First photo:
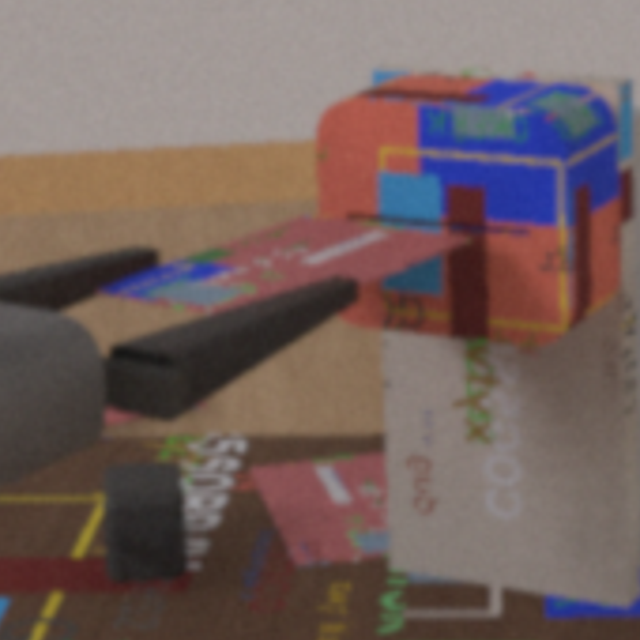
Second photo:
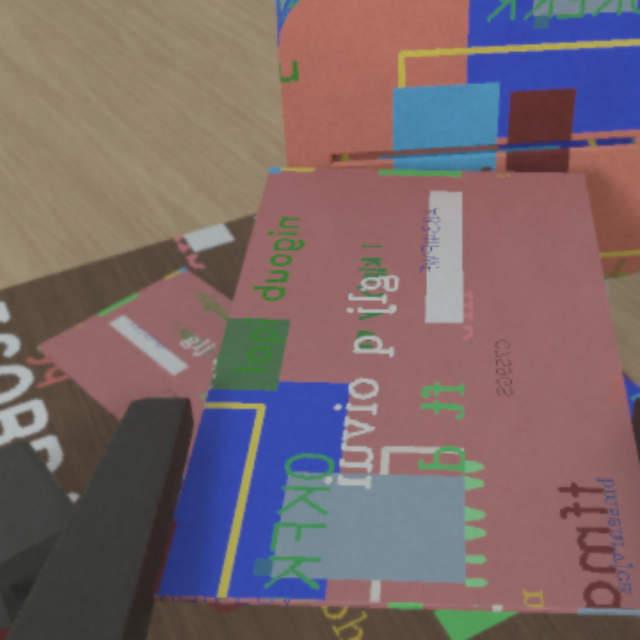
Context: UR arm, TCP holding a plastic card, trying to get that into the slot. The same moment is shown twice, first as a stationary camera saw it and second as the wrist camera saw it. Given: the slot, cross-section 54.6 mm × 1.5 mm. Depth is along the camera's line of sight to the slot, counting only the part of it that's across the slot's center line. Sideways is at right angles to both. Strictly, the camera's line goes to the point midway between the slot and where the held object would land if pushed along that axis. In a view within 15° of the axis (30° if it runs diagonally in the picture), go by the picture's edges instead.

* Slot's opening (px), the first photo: (435, 225)
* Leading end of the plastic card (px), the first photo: (387, 226)
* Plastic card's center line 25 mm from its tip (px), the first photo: (331, 248)
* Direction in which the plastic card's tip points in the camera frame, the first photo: [0.58, -0.15, 0.80]
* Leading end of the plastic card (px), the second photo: (426, 171)
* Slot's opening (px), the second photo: (486, 151)
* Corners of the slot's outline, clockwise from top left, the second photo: (337, 156), (632, 138), (631, 145), (337, 163)
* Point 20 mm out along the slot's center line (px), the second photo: (508, 214)
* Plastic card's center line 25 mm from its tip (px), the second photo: (422, 258)
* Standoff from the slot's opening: 5 mm
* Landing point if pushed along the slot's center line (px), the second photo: (422, 155)
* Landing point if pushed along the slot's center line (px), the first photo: (396, 222)

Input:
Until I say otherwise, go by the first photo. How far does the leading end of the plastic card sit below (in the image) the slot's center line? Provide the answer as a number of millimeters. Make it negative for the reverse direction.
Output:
-6

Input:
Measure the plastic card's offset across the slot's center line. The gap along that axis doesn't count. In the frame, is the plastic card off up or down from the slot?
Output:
up

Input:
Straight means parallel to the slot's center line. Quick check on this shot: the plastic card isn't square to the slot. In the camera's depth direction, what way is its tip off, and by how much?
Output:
Toward the camera, 7°

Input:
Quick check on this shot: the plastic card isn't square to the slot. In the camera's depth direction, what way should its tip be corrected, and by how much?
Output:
Away from the camera, 7°

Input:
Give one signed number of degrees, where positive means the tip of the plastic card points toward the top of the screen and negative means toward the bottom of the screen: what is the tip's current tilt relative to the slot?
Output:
-4

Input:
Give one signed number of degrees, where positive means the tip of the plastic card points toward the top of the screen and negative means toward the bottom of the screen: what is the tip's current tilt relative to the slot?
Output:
-4

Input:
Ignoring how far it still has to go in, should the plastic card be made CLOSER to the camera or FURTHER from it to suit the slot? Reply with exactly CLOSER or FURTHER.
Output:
CLOSER
